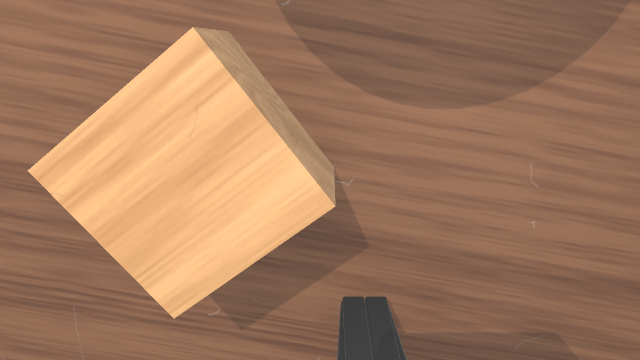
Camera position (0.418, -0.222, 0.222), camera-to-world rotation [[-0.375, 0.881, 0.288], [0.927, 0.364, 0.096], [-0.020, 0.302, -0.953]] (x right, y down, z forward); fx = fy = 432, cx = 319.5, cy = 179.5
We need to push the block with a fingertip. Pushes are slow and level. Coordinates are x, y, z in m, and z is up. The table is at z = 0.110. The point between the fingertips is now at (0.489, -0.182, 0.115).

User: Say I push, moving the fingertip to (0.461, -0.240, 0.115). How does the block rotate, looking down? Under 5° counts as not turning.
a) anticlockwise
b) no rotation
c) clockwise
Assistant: c

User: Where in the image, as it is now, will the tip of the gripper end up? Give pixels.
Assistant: (203, 177)
